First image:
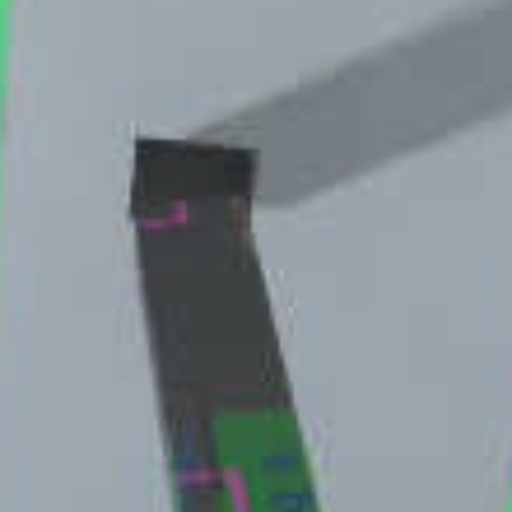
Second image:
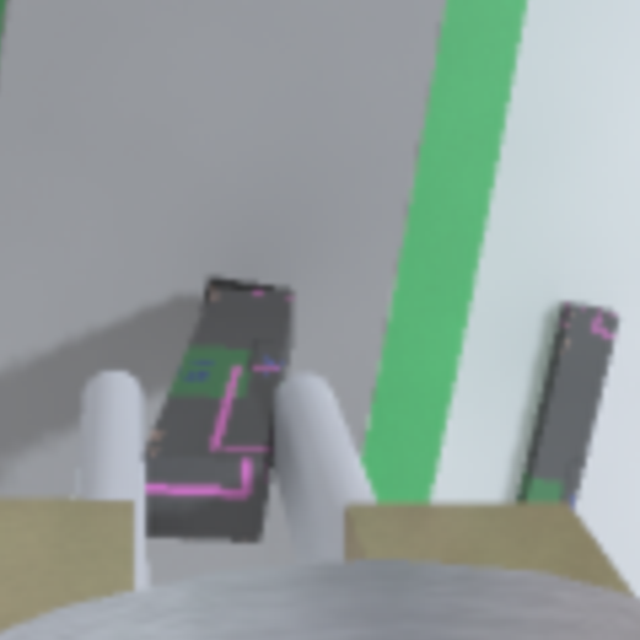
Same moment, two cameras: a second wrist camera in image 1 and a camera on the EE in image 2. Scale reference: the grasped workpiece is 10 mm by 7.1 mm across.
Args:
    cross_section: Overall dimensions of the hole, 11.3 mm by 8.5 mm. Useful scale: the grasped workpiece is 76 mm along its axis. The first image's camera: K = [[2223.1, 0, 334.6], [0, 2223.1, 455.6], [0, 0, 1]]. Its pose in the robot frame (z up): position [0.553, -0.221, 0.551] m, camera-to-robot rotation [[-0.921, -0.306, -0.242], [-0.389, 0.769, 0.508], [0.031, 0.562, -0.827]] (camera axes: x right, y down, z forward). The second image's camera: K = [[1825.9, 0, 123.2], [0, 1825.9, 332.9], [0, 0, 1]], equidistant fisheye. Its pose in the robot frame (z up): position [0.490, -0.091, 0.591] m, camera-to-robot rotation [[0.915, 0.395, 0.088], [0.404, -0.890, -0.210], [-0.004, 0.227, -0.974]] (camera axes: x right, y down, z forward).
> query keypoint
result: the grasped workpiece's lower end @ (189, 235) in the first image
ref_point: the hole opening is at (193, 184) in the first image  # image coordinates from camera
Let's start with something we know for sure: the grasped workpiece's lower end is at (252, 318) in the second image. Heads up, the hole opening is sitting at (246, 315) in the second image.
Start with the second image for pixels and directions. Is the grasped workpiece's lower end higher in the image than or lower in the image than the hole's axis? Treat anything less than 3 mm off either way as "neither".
neither
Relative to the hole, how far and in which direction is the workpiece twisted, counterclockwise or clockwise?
It's twisted 7.9° counterclockwise.
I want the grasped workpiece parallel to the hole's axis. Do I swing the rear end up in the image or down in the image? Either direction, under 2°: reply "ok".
ok
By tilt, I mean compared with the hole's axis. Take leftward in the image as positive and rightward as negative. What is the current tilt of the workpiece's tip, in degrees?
-6.8°
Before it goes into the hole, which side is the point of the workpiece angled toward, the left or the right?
It's angled toward the right.
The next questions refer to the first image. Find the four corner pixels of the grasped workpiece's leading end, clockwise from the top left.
(132, 204), (244, 196), (245, 265), (136, 273)
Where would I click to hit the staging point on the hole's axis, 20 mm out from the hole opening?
(188, 292)
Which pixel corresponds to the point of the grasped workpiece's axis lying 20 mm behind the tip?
(213, 354)
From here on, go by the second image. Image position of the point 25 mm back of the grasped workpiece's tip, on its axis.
(239, 363)
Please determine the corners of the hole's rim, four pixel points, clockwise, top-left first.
(207, 276), (296, 289), (284, 354), (196, 340)
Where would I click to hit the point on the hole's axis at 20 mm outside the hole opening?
(257, 353)
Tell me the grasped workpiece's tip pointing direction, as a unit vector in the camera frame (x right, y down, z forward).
[0.12, -0.20, 0.97]
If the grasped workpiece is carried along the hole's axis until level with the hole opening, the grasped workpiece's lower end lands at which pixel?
(248, 305)
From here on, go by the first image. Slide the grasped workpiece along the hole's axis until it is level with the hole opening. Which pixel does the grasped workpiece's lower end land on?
(191, 196)
